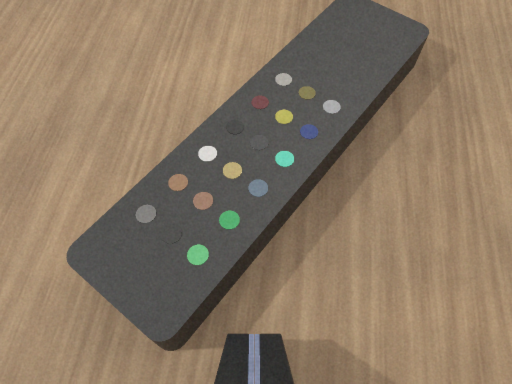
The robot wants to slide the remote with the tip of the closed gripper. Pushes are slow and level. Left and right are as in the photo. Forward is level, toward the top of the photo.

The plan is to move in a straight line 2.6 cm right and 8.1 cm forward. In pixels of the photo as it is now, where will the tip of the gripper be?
(319, 139)

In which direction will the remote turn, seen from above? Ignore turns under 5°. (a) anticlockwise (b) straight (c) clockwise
b
